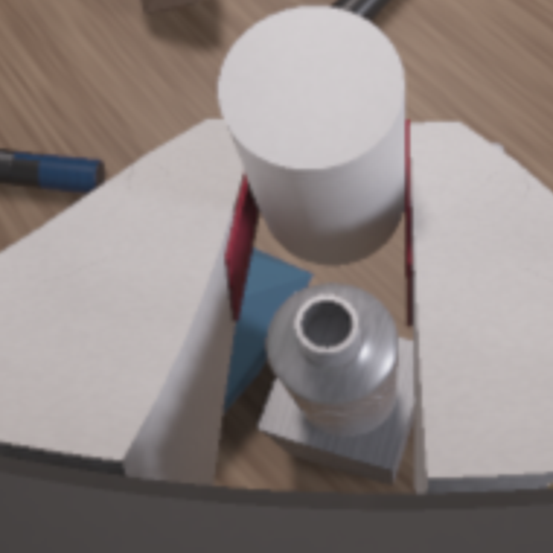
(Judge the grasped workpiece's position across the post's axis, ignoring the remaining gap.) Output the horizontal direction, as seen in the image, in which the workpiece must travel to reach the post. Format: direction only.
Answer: left

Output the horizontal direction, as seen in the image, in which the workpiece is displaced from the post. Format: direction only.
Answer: right

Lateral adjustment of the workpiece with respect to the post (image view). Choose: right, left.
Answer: Left
